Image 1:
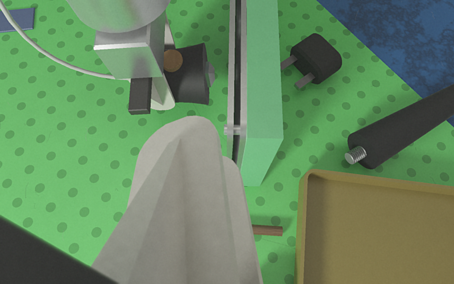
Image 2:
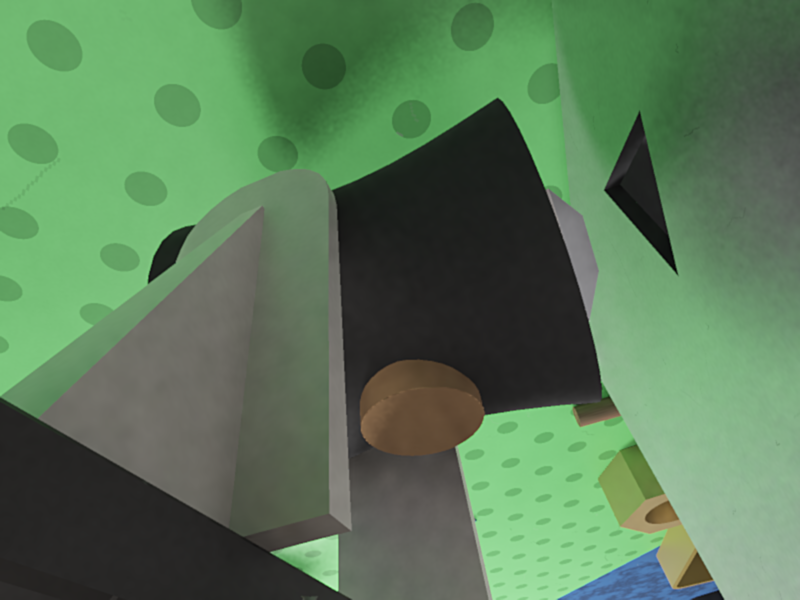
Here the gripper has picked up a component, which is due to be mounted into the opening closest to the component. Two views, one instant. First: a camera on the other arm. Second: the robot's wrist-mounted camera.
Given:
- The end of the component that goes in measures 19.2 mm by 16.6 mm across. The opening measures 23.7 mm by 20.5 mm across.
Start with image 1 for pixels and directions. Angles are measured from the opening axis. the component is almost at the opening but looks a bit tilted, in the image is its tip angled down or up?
its tip is angled up.
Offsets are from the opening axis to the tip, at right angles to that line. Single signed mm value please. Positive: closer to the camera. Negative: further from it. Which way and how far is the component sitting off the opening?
4.9
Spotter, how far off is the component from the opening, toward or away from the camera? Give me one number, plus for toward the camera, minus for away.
+4.9 mm
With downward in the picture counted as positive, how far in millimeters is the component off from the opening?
-3.1 mm
